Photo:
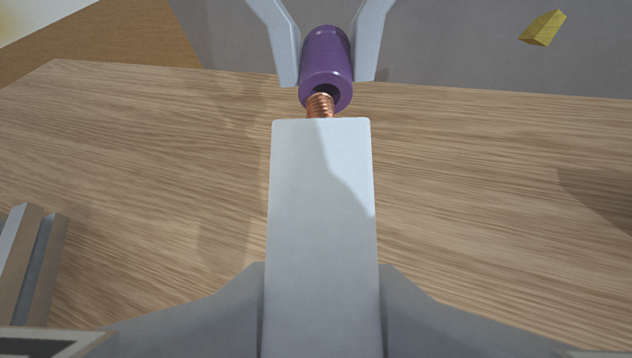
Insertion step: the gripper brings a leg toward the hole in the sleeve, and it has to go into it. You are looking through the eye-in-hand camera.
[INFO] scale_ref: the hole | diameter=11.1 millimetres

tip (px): [320, 102]
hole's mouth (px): [325, 96]
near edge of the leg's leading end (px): [320, 91]
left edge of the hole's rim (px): [309, 96]
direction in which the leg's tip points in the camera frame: [0.02, -0.91, 0.41]
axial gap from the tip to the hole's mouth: 2.2 mm
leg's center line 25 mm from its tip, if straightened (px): [318, 162]
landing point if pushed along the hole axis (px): [320, 98]
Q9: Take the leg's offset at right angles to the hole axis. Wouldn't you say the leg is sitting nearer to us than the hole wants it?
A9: No
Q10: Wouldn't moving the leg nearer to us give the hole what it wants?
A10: Yes
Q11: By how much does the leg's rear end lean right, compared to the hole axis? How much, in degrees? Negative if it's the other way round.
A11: +1
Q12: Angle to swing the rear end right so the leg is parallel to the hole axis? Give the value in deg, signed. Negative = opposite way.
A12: -1
